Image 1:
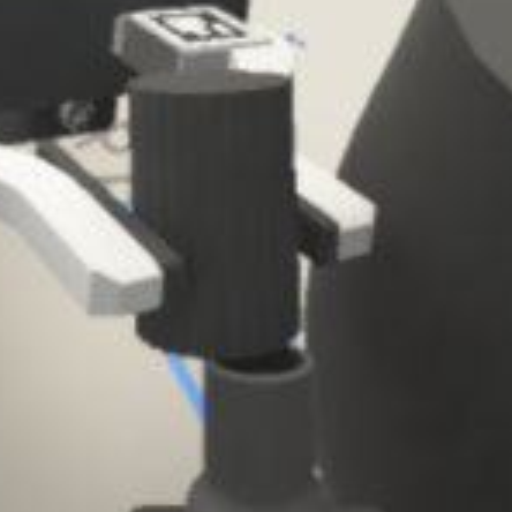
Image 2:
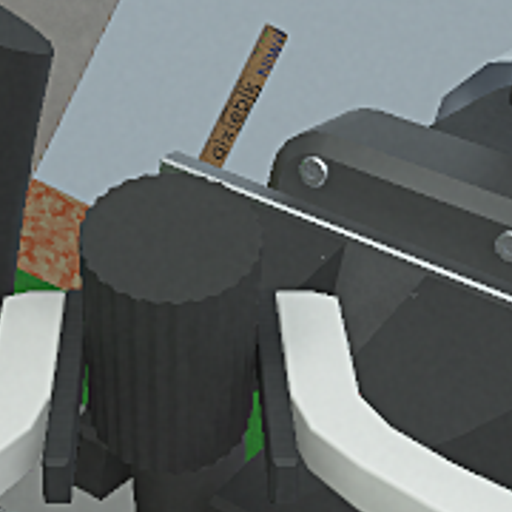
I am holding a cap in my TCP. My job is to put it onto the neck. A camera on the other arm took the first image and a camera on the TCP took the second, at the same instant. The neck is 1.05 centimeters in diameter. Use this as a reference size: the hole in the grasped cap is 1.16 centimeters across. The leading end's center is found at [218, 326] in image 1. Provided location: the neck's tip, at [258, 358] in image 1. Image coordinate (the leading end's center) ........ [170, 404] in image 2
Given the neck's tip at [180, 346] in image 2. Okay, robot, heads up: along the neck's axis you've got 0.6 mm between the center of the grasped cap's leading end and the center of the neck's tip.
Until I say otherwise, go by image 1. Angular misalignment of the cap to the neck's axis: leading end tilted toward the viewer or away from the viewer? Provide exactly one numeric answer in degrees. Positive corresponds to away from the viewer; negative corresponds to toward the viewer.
2
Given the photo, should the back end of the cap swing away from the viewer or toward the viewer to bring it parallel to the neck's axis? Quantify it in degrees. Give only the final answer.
2 degrees away
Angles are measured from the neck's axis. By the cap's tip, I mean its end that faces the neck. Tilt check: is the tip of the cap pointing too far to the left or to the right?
right
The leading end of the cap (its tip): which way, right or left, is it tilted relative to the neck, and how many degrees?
Right, 2°
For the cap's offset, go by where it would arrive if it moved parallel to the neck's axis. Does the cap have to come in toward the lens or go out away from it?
in
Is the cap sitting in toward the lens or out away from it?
out
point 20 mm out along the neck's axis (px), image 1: [257, 141]
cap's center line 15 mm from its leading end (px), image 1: [213, 175]
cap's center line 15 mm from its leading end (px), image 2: [170, 305]
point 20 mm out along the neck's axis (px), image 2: [171, 215]
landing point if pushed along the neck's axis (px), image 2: [171, 407]
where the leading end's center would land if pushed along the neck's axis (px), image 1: [218, 332]
